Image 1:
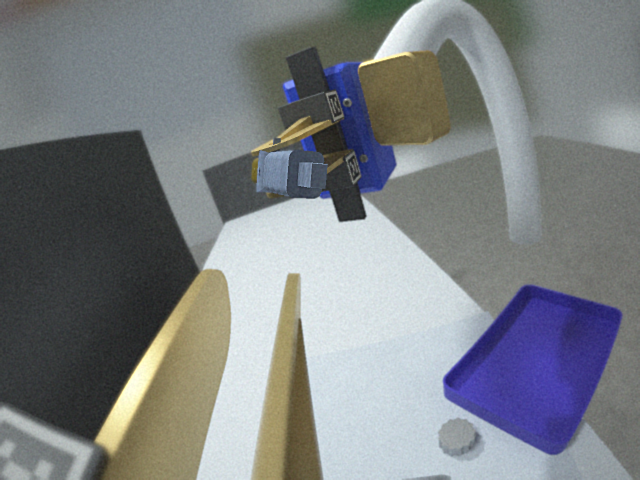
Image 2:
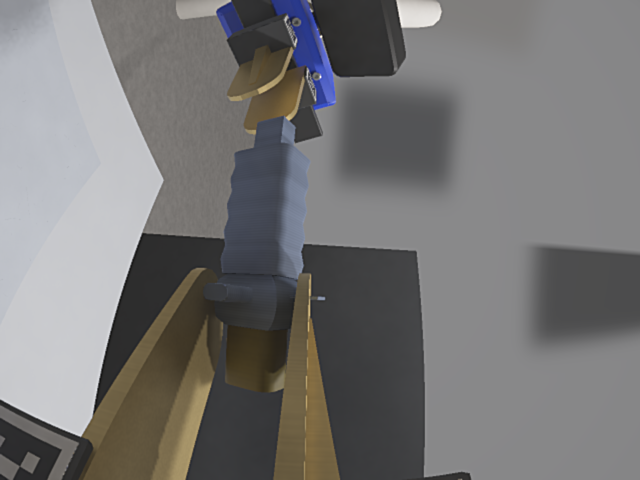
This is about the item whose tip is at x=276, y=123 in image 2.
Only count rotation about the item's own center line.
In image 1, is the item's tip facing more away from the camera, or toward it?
toward
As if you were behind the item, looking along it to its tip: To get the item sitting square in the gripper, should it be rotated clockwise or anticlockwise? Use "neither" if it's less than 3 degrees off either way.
clockwise
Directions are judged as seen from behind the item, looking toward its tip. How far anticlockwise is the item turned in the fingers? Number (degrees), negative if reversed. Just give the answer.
26
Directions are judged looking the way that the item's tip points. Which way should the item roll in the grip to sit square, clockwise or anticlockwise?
clockwise
